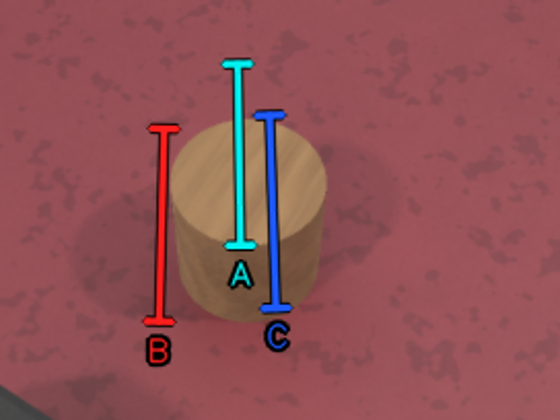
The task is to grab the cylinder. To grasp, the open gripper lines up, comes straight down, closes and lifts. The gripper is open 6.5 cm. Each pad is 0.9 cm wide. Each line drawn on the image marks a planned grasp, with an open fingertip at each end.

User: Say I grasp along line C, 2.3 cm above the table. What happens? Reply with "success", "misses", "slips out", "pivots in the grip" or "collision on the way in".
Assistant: success
